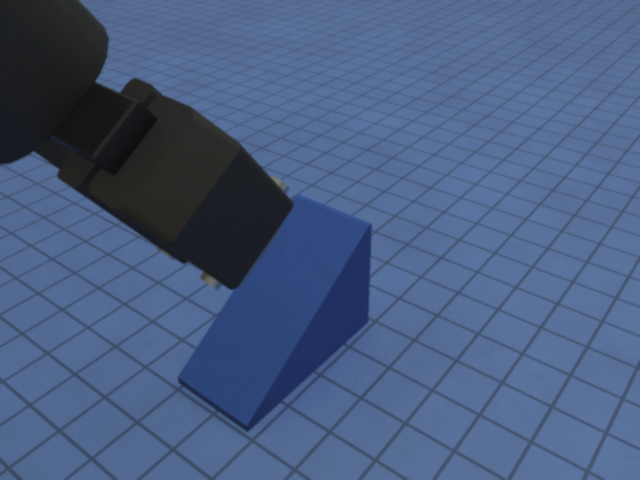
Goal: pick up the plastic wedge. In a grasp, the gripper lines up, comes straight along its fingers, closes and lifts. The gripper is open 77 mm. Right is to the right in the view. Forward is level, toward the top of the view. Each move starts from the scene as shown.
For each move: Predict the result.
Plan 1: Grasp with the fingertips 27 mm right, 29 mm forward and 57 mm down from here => It's held firmly, and lifts cleanly.
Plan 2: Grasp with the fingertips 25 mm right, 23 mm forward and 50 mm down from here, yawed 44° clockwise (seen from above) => It slips out as the fingers close.
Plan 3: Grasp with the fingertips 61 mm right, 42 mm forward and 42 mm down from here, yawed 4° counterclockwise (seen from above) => It's held firmly, and lifts cleanly.
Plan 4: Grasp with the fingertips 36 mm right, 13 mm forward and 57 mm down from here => It's held firmly, and lifts cleanly.
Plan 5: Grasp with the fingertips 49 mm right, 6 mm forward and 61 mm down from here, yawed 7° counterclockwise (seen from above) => It's held firmly, and lifts cleanly.
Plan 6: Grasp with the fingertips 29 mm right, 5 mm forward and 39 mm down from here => The fingers miss it, and close on air.
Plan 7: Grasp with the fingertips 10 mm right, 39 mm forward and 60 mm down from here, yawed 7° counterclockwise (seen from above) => A finger hits the plastic wedge on the way in.
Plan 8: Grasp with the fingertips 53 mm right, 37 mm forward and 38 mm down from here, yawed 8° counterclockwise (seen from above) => It's held firmly, and lifts cleanly.
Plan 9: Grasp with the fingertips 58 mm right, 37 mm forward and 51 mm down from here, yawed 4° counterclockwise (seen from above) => It's held firmly, and lifts cleanly.
